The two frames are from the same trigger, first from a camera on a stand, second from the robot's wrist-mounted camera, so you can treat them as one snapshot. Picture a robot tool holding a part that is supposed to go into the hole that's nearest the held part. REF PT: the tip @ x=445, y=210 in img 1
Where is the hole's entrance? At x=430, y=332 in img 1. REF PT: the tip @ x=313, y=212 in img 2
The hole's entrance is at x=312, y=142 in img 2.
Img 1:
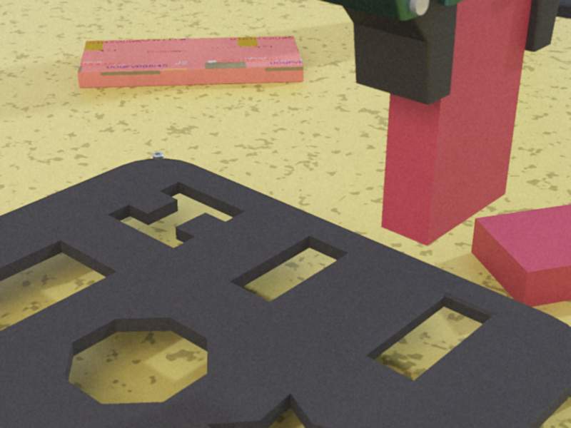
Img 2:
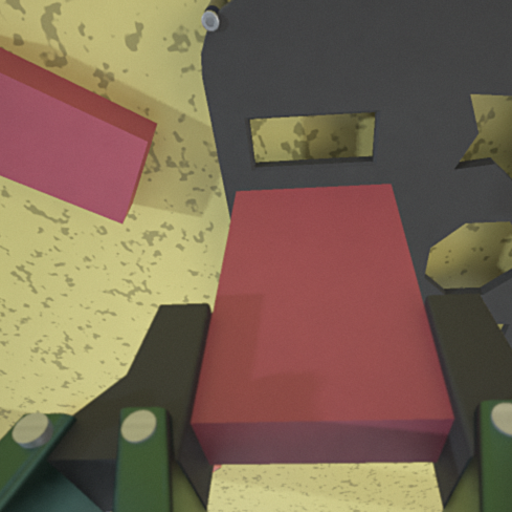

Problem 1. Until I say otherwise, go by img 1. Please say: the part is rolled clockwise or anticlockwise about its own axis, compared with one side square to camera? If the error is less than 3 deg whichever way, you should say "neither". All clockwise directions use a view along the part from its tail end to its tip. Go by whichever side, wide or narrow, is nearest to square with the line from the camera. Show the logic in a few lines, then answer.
Across its tip, its midline runs from x=422, y=201 to x=468, y=218
Square to the camera, that would run from x=418, y=207 to x=472, y=212
So it's rolled about 31° clockwise
Answer: clockwise

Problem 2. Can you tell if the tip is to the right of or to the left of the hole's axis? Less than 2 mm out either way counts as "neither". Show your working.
Tip at x=445, y=210, hole at x=430, y=332
Gap along the axis ≈ 40.3 mm
Pushed straight in, it lands at x=433, y=332
Its miss has a component of 2.4 px to the right
Scale that way ≈ 3.51 px/mm
Offset = 2.4 / 3.51 = 0.7 mm
Answer: neither
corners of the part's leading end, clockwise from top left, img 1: x=380, y=227, x=461, y=178, x=505, y=194, x=427, y=246
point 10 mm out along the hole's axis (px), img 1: x=433, y=304
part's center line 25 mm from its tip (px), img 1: x=453, y=124
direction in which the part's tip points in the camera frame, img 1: [-0.01, 0.88, 0.48]
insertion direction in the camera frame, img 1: [-0.01, 0.88, 0.48]
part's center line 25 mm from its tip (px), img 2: x=315, y=277
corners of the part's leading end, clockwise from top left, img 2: x=236, y=191, x=391, y=183, x=385, y=231, x=244, y=237
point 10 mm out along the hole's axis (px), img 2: x=313, y=157
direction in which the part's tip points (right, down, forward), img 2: [0.02, -0.72, 0.69]
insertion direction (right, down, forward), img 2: [0.02, -0.72, 0.69]
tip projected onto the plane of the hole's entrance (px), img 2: x=311, y=141
